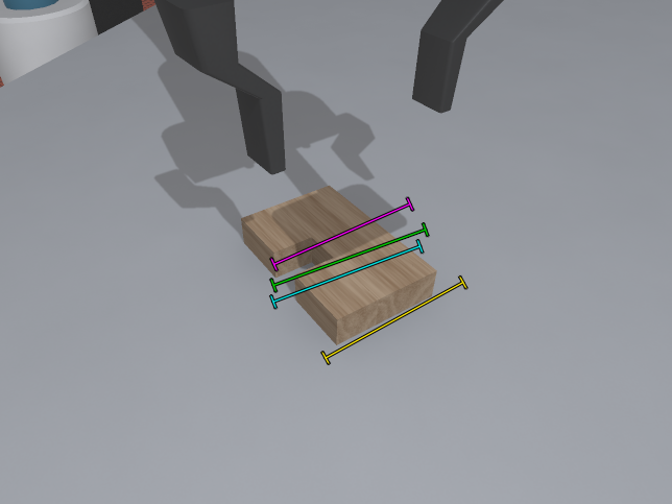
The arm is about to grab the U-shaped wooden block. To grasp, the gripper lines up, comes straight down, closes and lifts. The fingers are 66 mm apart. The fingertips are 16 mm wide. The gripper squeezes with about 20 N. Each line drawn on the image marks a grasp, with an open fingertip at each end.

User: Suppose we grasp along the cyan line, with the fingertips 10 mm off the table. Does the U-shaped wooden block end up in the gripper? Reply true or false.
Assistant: true
